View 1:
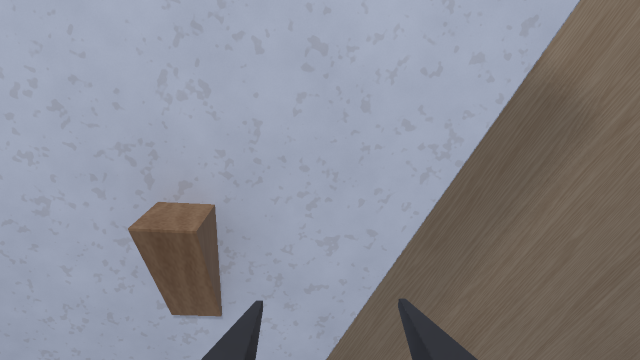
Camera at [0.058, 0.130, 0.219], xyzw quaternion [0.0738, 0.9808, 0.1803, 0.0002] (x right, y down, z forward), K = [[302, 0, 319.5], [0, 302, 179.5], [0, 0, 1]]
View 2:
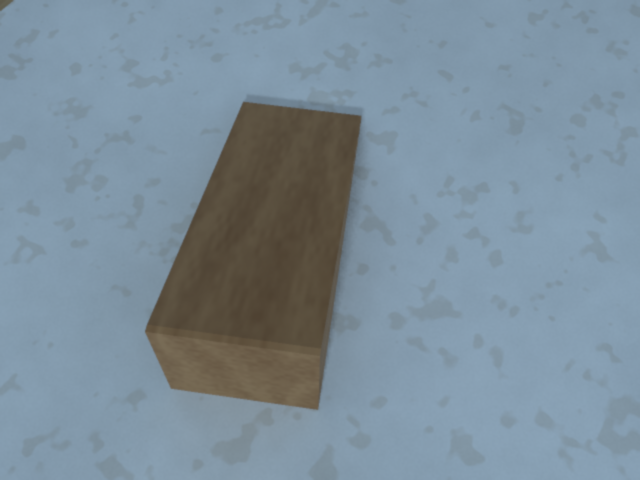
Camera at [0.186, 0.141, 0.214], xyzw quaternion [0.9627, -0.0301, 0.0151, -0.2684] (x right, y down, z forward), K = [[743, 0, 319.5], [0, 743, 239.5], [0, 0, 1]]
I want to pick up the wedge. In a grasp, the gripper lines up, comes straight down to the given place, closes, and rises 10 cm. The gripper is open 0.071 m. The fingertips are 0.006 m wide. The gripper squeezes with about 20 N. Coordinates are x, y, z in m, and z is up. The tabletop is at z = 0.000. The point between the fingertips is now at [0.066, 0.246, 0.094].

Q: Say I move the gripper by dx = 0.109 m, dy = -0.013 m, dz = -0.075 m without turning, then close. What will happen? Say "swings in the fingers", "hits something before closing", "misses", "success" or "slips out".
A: success

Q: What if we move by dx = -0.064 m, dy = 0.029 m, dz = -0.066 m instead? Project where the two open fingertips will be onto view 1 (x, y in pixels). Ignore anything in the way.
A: [367, 258] and [460, 257]

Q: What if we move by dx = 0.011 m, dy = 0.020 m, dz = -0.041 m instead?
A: [262, 285] and [367, 283]

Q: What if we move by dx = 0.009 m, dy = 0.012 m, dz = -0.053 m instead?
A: [265, 263] and [366, 262]

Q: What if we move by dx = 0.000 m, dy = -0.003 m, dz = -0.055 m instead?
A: [274, 241] and [376, 240]
